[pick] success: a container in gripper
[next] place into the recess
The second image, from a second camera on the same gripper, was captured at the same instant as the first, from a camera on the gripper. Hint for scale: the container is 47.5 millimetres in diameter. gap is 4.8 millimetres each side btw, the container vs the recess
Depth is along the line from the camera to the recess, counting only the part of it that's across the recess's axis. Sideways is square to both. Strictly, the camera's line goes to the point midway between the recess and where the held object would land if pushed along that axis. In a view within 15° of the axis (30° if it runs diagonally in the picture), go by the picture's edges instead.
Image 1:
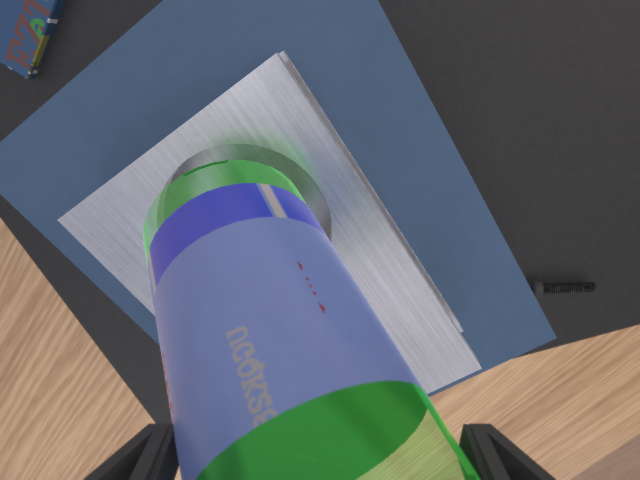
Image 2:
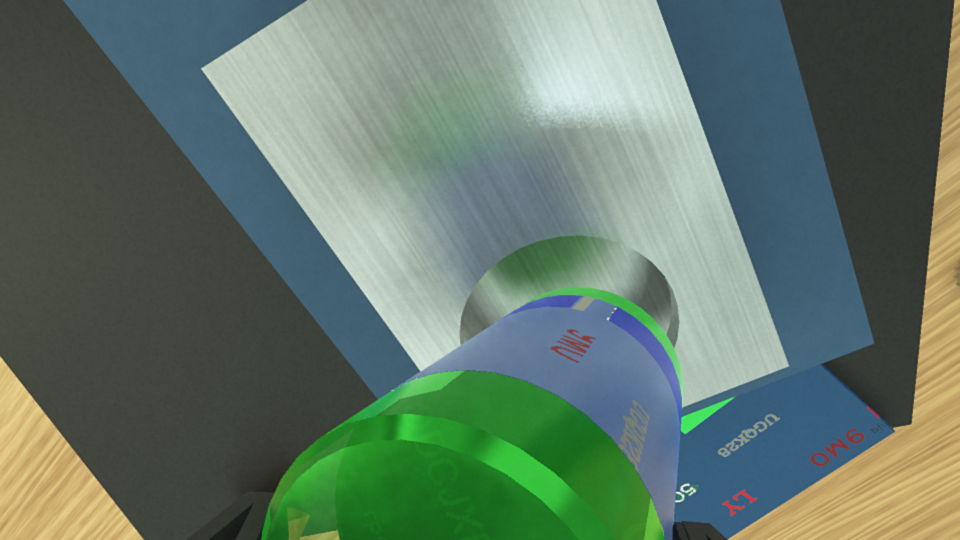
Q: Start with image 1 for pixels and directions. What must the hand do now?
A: Tilt the container's rear end 27° left and 5° towards the camera, pivoting on its leading end. Shift the container 5.5 mm right and 3.9 mm away from the camera. Then push it straight in.
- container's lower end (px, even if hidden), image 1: (227, 227)
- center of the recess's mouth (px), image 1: (245, 231)
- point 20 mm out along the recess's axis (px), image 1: (234, 259)
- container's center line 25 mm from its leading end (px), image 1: (249, 285)
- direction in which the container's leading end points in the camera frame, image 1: [-0.38, -0.64, 0.67]
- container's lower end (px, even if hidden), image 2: (583, 379)
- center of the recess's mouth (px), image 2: (568, 335)
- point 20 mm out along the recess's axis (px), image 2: (580, 384)
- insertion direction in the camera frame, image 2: [0.00, -0.46, 0.89]
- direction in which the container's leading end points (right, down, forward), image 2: [0.35, -0.13, 0.93]
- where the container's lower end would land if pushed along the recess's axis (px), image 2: (577, 355)
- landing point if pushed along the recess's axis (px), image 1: (233, 214)
